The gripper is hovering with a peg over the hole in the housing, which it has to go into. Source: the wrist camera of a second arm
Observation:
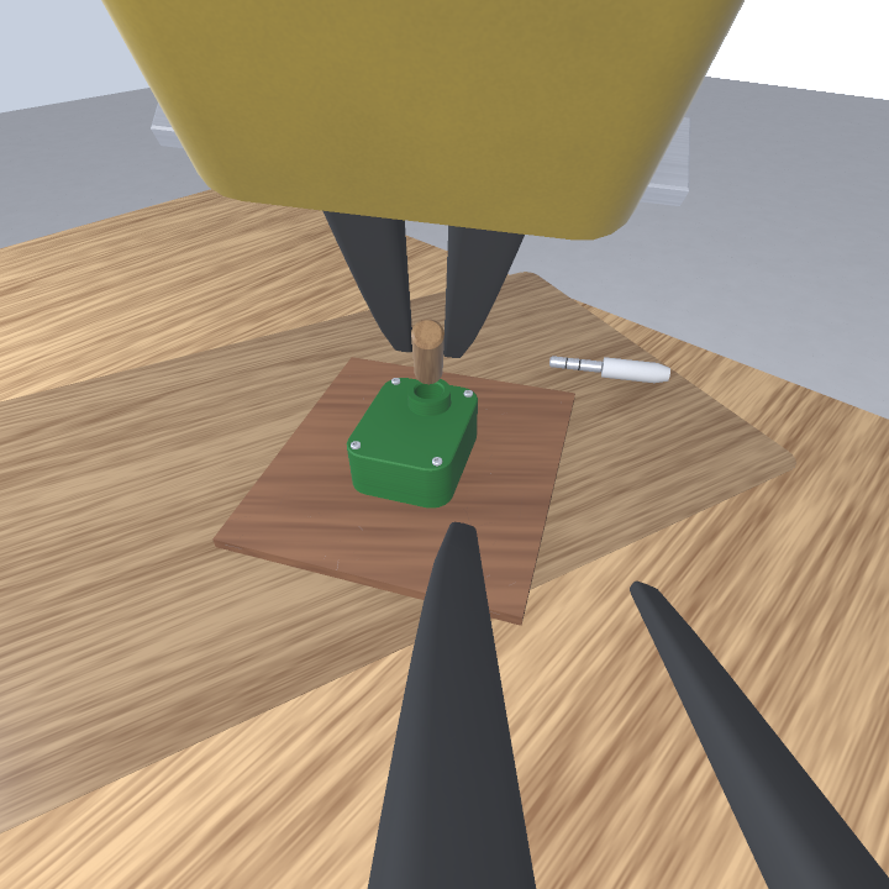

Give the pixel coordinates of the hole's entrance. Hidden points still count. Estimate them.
(429, 389)
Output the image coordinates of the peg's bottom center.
(428, 371)
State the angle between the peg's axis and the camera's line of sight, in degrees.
21
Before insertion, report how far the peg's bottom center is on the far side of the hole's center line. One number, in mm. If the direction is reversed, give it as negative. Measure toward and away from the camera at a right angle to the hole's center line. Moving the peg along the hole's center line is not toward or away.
1.0
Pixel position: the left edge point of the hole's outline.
(414, 390)
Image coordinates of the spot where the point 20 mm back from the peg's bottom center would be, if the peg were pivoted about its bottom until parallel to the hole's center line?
(427, 333)
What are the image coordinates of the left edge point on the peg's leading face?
(416, 372)
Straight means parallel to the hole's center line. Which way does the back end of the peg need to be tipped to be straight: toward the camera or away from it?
The back end needs to be tipped away from the camera.
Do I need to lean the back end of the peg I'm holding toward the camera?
No.
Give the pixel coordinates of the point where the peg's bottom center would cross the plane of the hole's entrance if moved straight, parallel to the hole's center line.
(429, 388)
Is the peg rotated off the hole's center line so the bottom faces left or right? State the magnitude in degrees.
0°
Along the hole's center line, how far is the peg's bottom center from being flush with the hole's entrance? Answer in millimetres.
9.2 mm
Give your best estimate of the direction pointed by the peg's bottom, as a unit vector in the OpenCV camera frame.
[-0.02, 0.25, 0.97]
